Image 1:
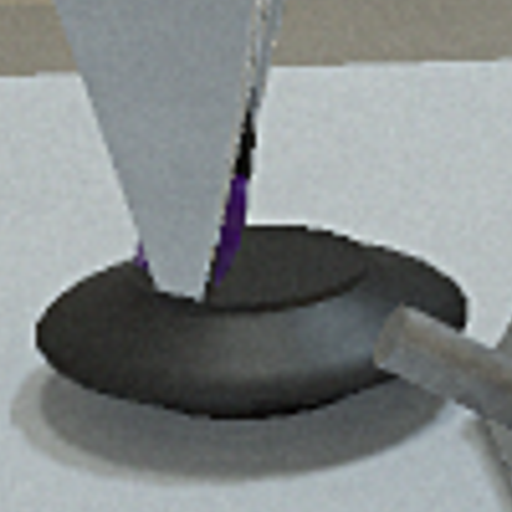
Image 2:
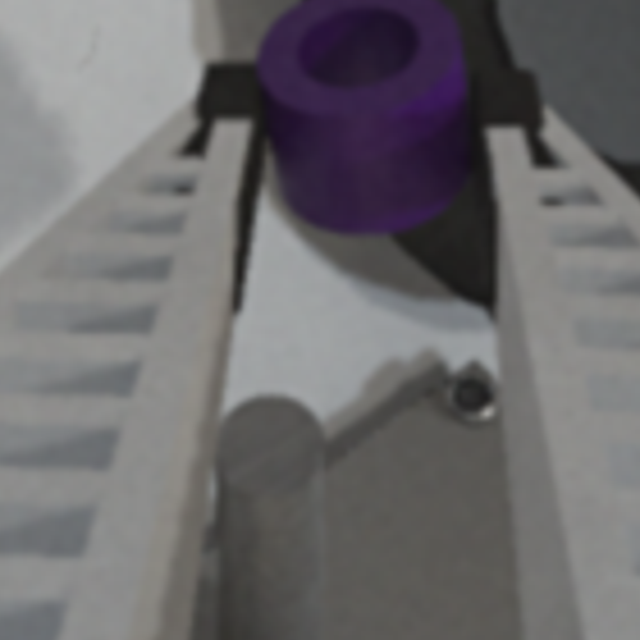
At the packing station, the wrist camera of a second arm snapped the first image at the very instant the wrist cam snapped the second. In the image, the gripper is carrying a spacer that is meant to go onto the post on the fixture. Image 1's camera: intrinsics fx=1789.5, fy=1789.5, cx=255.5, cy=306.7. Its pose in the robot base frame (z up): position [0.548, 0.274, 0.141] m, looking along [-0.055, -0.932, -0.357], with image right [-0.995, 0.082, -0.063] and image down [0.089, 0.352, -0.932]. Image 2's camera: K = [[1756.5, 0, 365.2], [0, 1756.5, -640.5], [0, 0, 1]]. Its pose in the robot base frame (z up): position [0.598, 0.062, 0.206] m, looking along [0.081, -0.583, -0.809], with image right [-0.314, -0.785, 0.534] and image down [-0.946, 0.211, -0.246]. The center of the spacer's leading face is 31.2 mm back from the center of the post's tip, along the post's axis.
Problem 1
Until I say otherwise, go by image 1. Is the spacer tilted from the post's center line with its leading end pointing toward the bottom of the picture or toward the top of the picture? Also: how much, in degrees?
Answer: up, 9 degrees

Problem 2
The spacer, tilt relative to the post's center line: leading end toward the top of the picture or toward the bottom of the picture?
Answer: up

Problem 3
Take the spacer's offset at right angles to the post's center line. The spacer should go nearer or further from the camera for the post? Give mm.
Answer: Nearer, 12 mm.

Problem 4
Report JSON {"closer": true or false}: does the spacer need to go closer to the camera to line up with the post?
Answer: {"closer": true}
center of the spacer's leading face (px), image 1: [229, 232]
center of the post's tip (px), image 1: [390, 335]
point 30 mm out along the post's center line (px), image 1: [238, 262]
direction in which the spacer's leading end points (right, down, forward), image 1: [0.93, 0.27, 0.24]
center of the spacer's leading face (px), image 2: [374, 162]
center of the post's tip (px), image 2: [269, 444]
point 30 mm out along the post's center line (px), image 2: [269, 229]
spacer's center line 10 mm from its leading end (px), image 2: [363, 80]
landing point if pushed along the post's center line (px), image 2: [369, 382]
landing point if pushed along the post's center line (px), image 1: [381, 306]

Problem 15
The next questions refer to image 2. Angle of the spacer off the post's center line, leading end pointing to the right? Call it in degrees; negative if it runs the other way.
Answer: 8

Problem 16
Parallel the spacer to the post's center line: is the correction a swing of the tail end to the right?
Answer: yes
